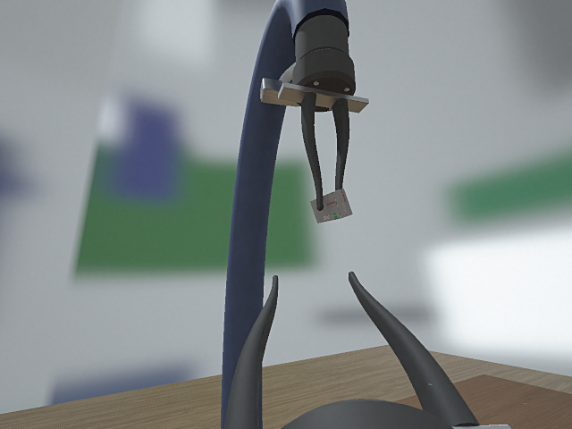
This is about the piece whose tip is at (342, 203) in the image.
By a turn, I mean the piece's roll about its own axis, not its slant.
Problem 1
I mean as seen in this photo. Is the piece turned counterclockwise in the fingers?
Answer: yes
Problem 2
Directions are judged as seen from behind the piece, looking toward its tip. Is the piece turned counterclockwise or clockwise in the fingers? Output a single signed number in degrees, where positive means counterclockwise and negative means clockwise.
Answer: -20
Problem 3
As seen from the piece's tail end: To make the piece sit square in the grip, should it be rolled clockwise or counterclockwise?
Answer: counterclockwise
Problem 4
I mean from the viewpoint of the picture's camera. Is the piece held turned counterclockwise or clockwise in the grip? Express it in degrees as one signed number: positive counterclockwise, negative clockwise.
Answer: 20
